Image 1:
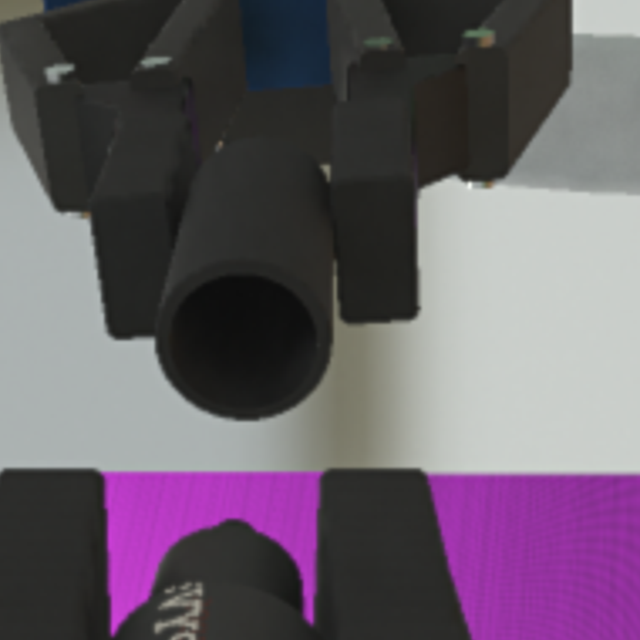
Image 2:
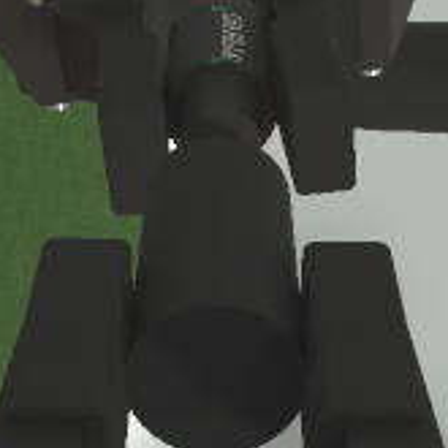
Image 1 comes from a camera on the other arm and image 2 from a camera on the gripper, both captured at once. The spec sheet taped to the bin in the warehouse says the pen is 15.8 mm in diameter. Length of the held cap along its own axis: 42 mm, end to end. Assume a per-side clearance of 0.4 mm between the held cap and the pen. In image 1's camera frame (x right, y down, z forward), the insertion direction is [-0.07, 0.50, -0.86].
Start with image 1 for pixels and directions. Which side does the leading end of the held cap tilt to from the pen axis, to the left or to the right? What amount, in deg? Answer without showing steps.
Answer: 0°

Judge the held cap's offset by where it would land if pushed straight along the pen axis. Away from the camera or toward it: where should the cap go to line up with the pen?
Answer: Away from it

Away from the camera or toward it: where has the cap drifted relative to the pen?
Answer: Toward it
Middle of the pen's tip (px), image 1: (234,538)
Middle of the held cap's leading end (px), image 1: (242,343)
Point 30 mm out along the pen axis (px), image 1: (250,401)
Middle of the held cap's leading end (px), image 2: (217,201)
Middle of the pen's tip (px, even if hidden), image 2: (219,171)
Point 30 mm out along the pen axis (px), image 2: (218,267)
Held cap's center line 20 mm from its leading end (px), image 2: (216,276)
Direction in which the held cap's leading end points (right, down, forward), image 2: [-0.02, -0.49, 0.87]
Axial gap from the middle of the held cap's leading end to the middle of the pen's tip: 27.1 mm
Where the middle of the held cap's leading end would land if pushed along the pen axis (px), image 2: (218,120)
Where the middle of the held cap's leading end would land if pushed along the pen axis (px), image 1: (227,461)

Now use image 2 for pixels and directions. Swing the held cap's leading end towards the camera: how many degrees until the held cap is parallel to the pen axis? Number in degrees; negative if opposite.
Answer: 0

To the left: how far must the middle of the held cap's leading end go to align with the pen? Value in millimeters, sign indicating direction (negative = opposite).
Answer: -0.1
